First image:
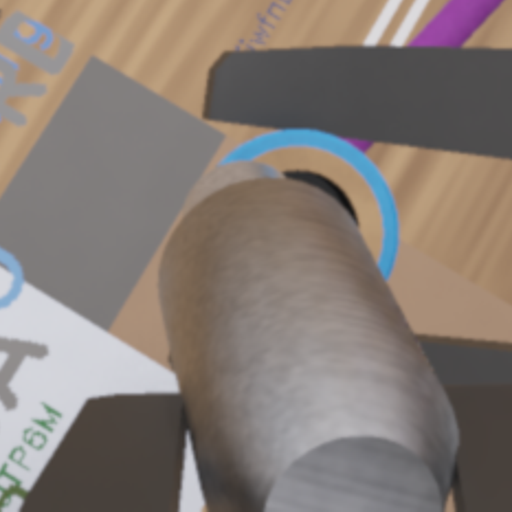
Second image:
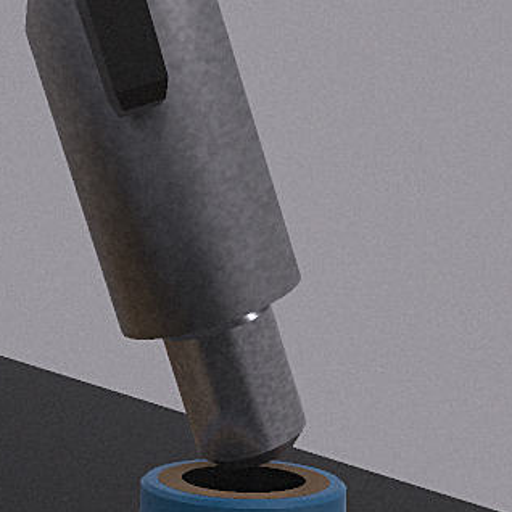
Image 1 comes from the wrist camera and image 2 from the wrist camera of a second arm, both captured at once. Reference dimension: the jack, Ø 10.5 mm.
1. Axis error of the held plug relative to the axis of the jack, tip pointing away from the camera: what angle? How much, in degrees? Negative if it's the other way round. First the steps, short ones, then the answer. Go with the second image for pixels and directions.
If it were straight, the held plug would be seen about 79° from end-on
It's seen about 70° from end-on
Its tail end leans 79 - 70 = 9° towards the camera, so its tip points away from the camera
Answer: 9

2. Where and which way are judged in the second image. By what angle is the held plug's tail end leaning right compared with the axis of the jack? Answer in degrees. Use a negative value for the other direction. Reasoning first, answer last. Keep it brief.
Tip at (257, 450)
30 mm back along its center line: (156, 127)
If it were straight, that would be at (268, 111)
The difference has a component of 108.5 px left
At about 11.43 px/mm, that's 108.5 / 11.43 = 9.5 mm
Its tail end leans asin(9.5 / 30) = 18° that way, so its tip points right
Answer: -18

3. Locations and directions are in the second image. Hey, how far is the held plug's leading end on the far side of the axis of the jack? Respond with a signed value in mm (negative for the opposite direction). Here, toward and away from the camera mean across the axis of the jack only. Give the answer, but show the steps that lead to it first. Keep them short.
Tip at (257, 450), jack at (243, 478)
Gap along the axis ≈ 1.3 mm
Pushed straight in, it lands at (256, 466)
Its miss has a component of 13.1 px away from the camera
Scale that way ≈ 2.5 px/mm
Offset = 13.1 / 2.5 = 5.2 mm
Answer: 5.2
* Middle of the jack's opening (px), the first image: (297, 232)
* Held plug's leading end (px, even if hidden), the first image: (239, 210)
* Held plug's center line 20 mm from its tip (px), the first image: (276, 312)
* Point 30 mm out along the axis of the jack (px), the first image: (321, 251)
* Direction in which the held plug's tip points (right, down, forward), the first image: [-0.17, -0.19, 0.97]
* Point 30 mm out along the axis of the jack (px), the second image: (255, 123)
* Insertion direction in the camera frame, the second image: [-0.03, 1.00, -0.05]
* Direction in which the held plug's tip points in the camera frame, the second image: [0.29, 0.95, 0.12]
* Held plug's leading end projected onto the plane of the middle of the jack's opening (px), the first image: (238, 210)
